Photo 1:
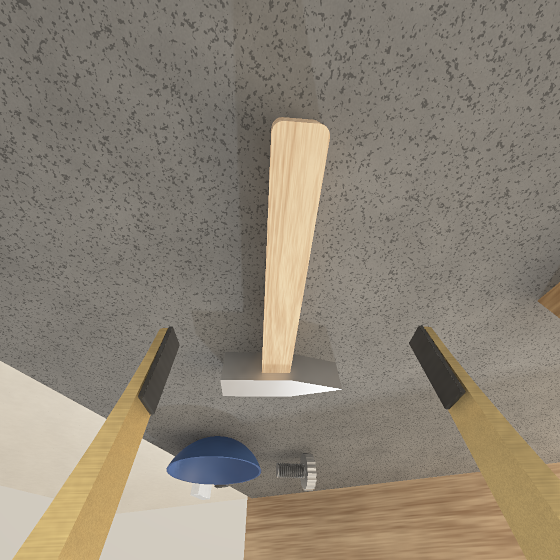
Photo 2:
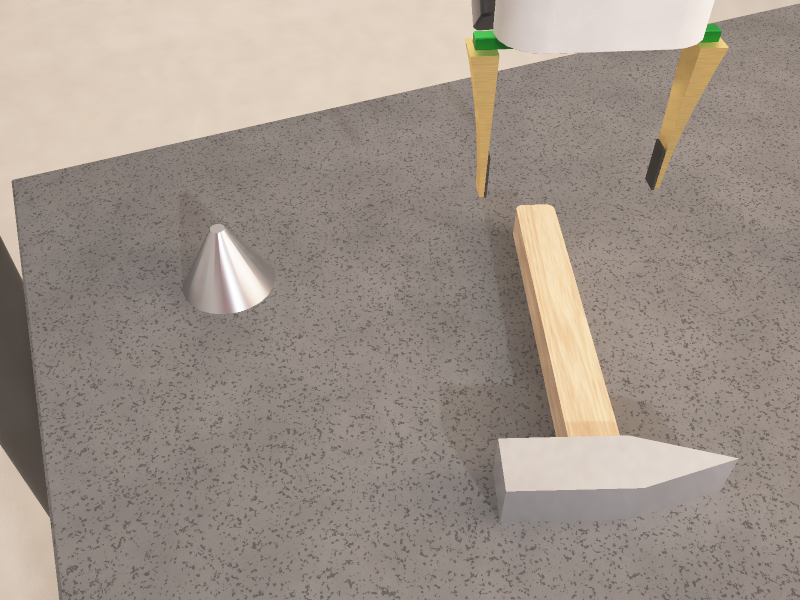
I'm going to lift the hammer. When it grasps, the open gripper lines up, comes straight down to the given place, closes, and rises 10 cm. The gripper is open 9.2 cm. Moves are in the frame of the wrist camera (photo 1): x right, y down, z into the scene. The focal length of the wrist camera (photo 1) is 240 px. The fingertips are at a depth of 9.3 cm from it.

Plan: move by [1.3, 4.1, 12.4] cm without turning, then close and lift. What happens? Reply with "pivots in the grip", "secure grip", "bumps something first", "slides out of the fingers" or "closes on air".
pivots in the grip

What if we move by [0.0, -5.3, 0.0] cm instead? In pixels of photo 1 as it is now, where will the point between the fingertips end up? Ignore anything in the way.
[297, 197]

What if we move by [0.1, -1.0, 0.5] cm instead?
[298, 306]

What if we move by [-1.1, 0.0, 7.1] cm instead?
[273, 311]

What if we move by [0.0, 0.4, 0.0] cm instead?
[297, 345]

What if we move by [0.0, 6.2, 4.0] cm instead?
[291, 431]

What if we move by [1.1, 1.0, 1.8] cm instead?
[318, 347]

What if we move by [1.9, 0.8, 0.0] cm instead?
[345, 355]

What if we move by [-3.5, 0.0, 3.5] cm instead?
[227, 319]
